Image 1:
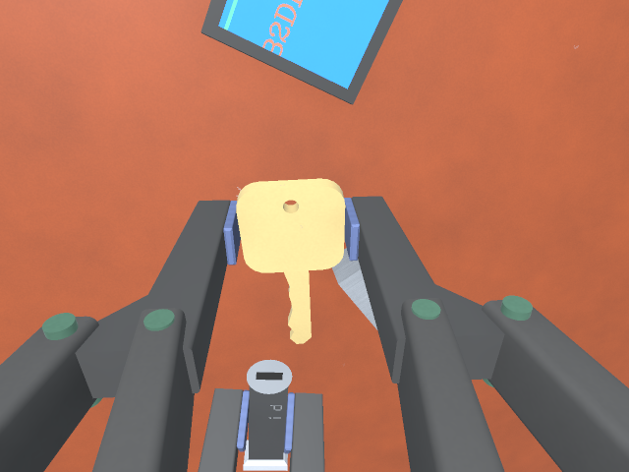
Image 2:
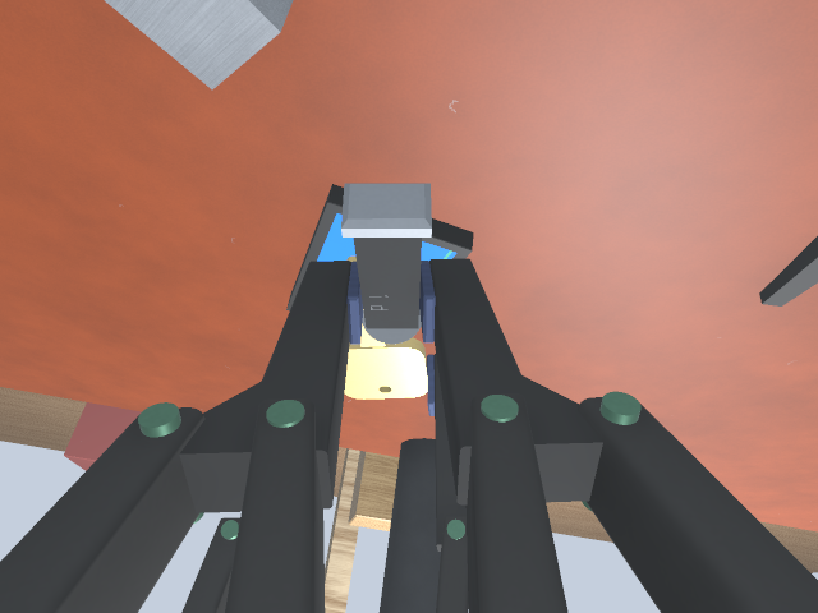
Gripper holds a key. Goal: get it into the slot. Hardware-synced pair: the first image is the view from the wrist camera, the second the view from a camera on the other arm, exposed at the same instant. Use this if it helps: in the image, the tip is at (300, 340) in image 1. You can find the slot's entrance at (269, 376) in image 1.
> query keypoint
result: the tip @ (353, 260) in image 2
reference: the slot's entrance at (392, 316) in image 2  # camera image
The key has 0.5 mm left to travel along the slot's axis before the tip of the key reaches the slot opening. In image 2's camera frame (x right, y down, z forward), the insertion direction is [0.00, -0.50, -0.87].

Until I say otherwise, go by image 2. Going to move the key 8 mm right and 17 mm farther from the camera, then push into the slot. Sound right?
Not yet. That move goes the wrong way. Swing the key's tail end 5° left and 11° farther from the camera, pivoting on its tip. Move the key 8 mm right and 17 mm closer to the camera. Then guide it straight in.
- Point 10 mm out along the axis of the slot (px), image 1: (270, 350)
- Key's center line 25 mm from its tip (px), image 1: (296, 287)
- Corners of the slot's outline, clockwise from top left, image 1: (256, 372), (282, 372), (282, 380), (255, 379)
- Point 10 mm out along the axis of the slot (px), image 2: (393, 336)
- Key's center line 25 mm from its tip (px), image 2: (370, 325)
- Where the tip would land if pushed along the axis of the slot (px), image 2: (353, 259)
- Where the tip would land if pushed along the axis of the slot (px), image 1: (299, 341)
